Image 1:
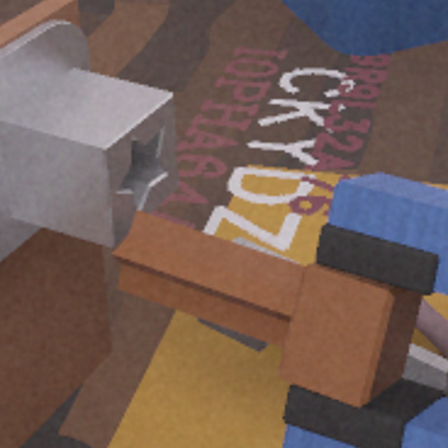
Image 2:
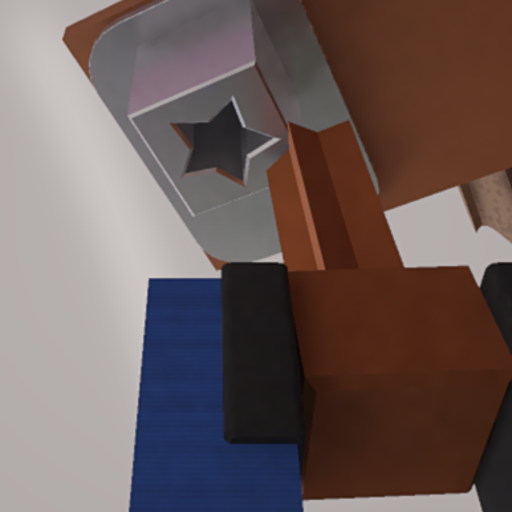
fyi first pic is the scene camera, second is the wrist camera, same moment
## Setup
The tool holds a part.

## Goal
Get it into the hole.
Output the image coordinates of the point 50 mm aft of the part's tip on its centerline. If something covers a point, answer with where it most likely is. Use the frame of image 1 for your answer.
(388, 335)
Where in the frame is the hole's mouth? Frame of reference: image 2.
(221, 146)
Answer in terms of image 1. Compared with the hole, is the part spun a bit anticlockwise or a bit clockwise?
clockwise
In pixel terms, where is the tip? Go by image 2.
(314, 156)
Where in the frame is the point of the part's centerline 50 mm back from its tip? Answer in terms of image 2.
(393, 431)
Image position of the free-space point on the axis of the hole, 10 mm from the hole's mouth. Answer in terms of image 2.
(222, 186)
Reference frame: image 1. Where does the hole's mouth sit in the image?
(144, 169)
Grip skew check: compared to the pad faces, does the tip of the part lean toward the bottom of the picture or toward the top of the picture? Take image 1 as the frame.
Up
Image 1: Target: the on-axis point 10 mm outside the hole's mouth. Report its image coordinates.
(192, 182)
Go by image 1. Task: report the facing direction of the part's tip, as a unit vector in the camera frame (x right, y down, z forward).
[-0.92, -0.24, 0.30]
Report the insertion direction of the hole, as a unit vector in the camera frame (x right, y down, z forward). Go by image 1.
[-0.92, -0.19, 0.34]
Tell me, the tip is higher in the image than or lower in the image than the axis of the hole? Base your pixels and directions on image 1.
Lower
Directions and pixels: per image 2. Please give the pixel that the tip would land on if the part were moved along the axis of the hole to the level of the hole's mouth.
(313, 150)
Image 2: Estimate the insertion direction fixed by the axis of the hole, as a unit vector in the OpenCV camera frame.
[0.00, -0.65, 0.76]
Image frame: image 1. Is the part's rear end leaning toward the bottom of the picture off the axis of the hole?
Yes
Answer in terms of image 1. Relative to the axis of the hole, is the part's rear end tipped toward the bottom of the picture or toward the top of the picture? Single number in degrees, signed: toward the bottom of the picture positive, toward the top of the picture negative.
+2
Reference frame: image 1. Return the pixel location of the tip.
(134, 247)
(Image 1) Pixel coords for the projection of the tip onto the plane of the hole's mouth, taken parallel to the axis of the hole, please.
(127, 245)
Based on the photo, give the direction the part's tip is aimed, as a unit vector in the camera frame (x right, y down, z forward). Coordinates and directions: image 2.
[-0.05, -0.62, 0.78]
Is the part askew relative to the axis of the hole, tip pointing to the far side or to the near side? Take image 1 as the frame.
Near side
